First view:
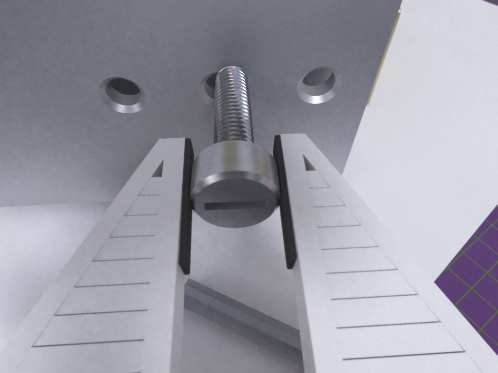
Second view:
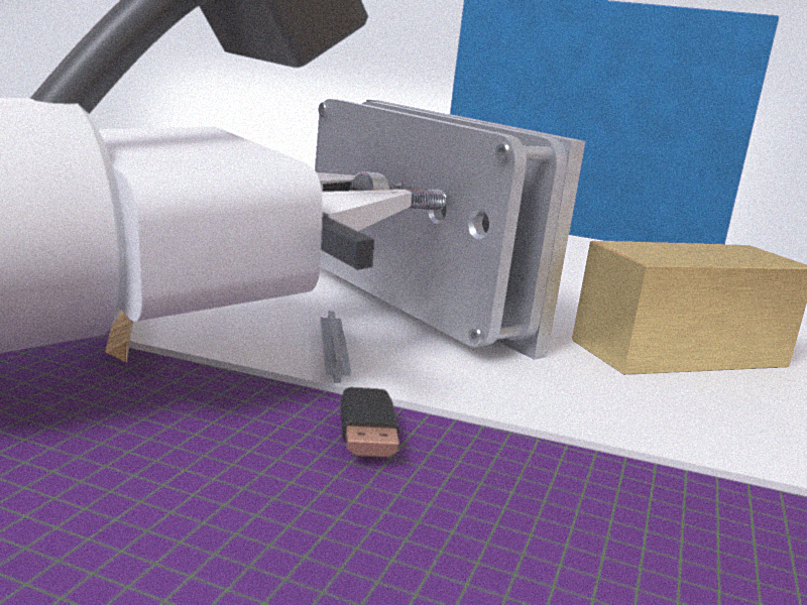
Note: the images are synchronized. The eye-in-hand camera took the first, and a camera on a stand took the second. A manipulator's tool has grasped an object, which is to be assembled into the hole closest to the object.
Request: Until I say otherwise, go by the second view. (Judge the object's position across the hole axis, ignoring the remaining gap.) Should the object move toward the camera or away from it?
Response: away

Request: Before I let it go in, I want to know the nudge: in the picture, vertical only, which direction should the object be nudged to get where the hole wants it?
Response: Down

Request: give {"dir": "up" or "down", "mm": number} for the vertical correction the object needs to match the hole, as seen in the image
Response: {"dir": "down", "mm": 3.5}

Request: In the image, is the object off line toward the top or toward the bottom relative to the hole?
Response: Toward the top

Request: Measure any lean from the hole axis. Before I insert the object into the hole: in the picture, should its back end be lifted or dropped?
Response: Dropped

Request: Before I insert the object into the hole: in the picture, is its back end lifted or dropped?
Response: Lifted
